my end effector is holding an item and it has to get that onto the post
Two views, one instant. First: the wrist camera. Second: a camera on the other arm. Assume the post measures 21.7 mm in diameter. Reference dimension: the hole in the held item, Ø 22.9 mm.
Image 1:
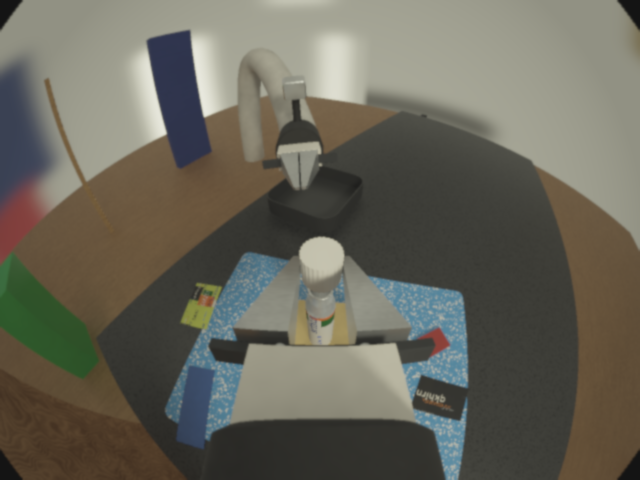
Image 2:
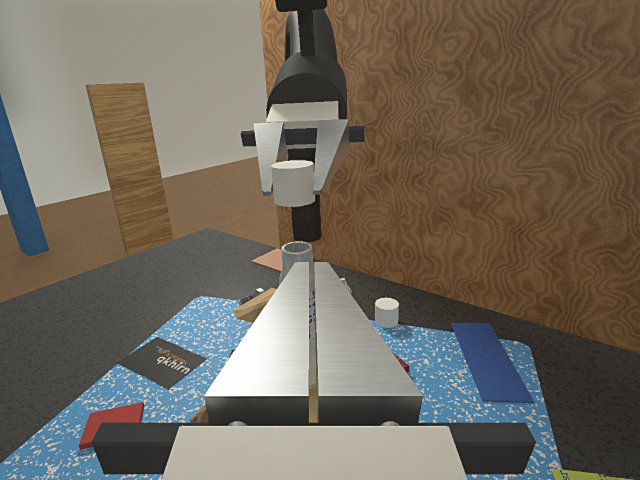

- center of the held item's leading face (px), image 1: x=321, y=276
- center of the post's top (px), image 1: x=320, y=288
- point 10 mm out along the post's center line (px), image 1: x=320, y=282
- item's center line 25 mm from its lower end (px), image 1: x=321, y=253
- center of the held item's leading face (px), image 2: x=294, y=200
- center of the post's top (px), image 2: x=296, y=247
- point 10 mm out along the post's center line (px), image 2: x=295, y=233
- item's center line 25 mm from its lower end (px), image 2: x=292, y=164
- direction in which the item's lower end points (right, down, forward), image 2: [0.05, 0.93, 0.36]
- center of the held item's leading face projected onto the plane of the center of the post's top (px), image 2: x=297, y=242
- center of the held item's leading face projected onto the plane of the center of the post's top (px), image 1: x=321, y=298
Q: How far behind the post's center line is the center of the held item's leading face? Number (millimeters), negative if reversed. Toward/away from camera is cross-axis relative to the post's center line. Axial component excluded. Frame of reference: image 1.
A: -9.2
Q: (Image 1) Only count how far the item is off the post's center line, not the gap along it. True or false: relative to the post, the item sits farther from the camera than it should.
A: False
